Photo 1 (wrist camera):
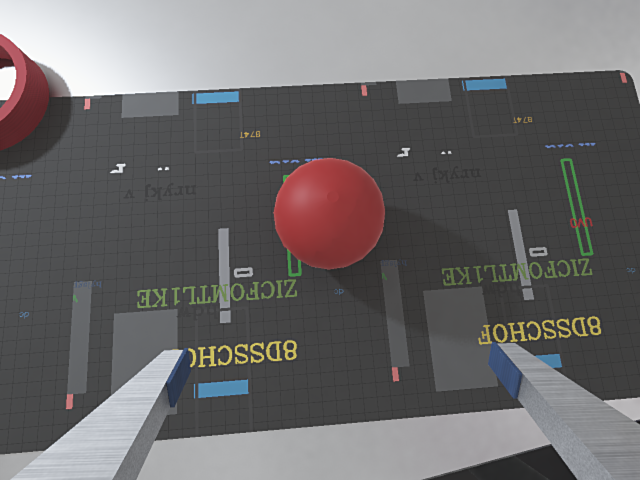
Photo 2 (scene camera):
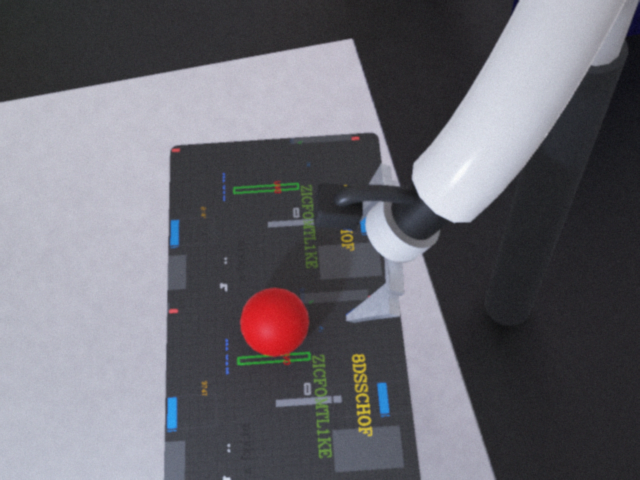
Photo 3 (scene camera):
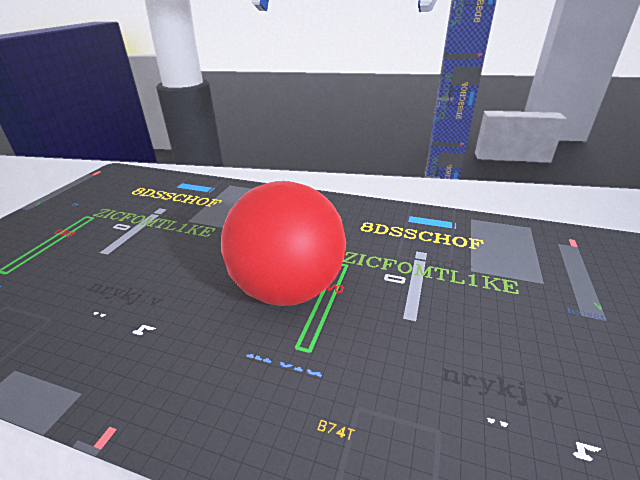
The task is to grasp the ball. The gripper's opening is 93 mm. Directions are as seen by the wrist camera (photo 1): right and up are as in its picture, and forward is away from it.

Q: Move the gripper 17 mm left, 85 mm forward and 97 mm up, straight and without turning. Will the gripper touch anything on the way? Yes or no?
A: No

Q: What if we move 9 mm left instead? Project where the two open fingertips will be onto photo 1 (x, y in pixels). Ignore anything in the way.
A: (159, 359) and (459, 352)

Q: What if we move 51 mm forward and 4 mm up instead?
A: (230, 313) and (437, 309)

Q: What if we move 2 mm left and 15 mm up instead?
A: (184, 310) and (483, 305)

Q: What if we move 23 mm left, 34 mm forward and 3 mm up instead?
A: (162, 323) and (394, 319)
